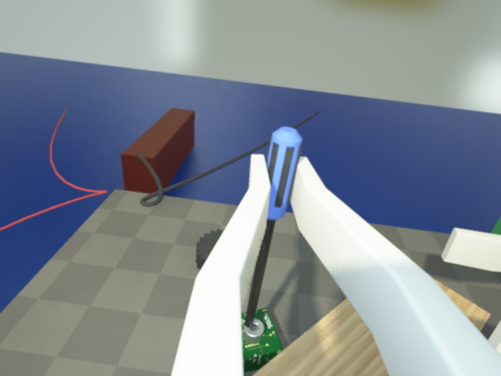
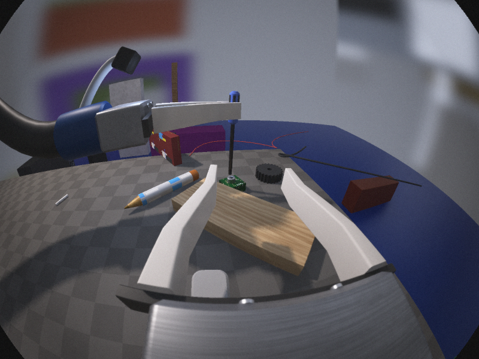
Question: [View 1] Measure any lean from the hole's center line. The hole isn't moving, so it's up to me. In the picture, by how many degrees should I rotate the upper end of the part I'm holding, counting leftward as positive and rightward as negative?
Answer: 2°
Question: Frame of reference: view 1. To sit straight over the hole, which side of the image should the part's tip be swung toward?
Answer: Right
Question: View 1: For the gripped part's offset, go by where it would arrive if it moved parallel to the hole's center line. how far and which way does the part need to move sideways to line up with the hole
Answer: 3.6 mm right
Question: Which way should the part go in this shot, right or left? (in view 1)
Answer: It should go right.
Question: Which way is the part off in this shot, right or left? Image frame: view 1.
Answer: It's off to the left.
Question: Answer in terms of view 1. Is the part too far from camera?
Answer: No
